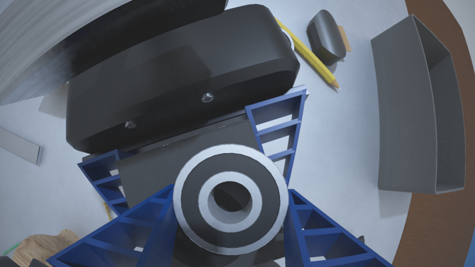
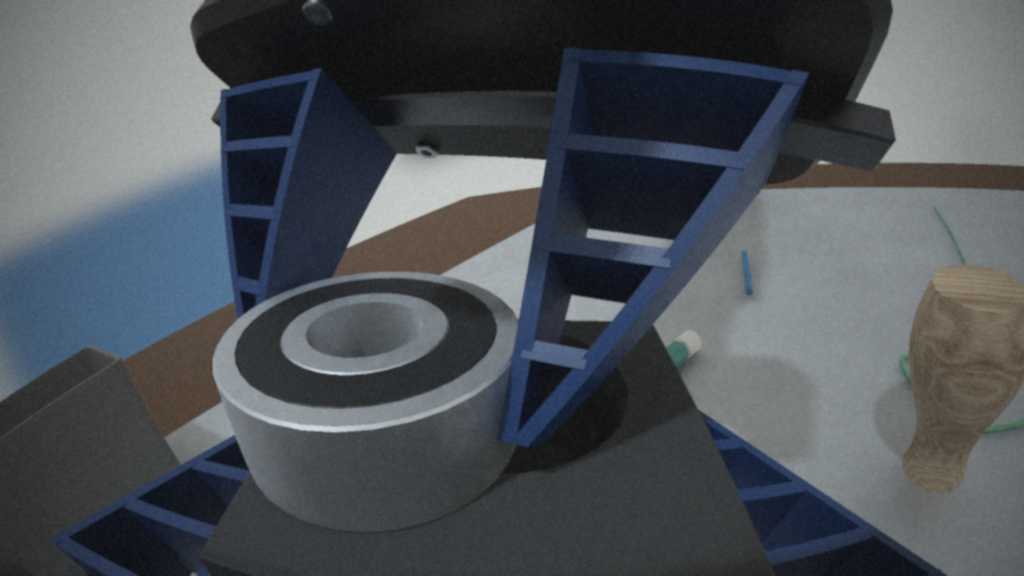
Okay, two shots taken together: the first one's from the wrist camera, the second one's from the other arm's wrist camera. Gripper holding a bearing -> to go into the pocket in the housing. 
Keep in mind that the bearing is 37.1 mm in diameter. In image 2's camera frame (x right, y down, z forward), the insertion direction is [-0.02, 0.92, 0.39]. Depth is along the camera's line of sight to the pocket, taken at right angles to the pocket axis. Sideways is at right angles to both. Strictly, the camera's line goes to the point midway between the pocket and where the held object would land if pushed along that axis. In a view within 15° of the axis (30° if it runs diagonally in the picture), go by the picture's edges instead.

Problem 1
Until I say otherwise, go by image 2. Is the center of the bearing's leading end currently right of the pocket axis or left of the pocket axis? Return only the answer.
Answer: left
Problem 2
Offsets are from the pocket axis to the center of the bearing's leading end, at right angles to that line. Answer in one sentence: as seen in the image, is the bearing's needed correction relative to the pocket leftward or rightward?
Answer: Its needed correction is rightward.
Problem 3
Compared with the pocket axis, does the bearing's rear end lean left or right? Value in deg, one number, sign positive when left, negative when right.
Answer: 0
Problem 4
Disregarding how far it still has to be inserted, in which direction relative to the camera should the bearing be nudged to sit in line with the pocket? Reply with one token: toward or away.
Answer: away
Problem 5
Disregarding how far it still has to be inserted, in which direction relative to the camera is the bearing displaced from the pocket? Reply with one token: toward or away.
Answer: toward
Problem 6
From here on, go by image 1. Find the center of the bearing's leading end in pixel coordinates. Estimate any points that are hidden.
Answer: (231, 194)
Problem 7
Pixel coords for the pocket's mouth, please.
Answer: (201, 230)
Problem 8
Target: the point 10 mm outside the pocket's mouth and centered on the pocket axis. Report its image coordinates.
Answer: (196, 239)
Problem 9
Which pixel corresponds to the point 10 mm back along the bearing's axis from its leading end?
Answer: (230, 200)
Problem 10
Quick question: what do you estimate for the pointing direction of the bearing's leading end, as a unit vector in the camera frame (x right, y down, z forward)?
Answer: [0.02, 0.09, 1.00]
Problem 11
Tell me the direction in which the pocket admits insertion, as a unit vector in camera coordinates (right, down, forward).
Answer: [0.02, 0.09, 1.00]
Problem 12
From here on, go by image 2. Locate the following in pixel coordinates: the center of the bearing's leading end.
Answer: (378, 421)
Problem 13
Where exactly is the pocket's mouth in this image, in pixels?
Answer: (502, 383)
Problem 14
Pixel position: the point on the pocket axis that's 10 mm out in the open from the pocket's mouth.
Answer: (502, 323)
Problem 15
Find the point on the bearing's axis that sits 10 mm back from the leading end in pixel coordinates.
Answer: (368, 357)
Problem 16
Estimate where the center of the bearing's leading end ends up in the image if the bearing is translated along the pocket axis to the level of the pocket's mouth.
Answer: (379, 423)
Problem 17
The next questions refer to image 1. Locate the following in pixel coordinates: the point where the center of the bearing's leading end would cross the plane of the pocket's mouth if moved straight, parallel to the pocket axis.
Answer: (231, 194)
